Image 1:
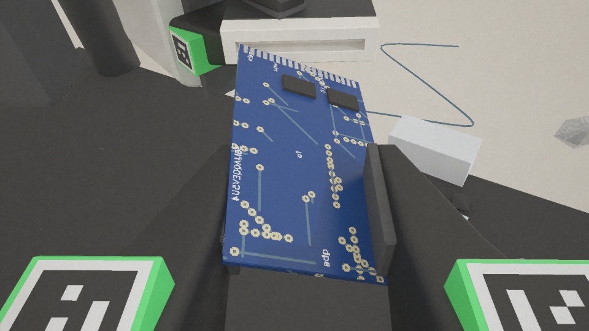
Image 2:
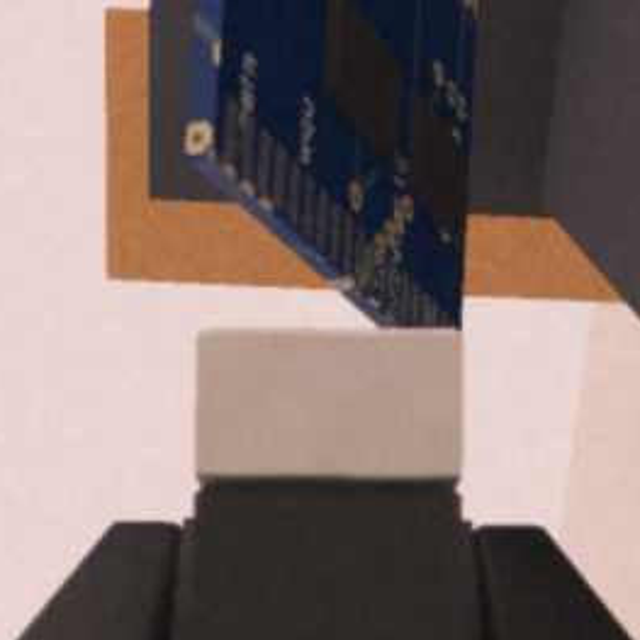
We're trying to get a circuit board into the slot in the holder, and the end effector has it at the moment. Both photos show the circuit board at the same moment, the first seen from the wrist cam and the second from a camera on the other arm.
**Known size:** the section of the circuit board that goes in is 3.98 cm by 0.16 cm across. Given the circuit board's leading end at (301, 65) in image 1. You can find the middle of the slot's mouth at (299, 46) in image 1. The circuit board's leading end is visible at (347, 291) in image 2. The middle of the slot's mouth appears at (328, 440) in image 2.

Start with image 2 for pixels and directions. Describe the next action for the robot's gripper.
Tilt the circuit board's rear end 2.6 degrees left and 2.9 degrees towards the camera, pivoting on its tip. Roll it 23.8 degrees counterclockwise, as seen from its rear end. Move the circuit board 1.1 mm left. Then push it straight in.
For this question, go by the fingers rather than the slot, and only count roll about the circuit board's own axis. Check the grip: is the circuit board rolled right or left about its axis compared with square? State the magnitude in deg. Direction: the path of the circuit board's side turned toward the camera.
left, 23.9 degrees
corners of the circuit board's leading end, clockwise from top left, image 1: (240, 43), (357, 81), (355, 85), (238, 47)
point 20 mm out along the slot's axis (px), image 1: (300, 81)
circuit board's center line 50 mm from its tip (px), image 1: (315, 194)
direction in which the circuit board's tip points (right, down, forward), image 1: [-0.05, -0.76, 0.65]
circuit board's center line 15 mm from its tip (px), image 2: (360, 68)
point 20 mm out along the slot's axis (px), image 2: (332, 131)
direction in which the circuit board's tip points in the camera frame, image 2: [-0.06, 0.99, -0.11]
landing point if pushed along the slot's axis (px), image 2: (345, 441)
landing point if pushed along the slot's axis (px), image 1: (300, 49)
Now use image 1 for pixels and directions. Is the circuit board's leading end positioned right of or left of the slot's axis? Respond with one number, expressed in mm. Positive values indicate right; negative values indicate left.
0.3
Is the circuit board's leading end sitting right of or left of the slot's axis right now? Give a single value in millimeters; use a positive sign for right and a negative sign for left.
0.3
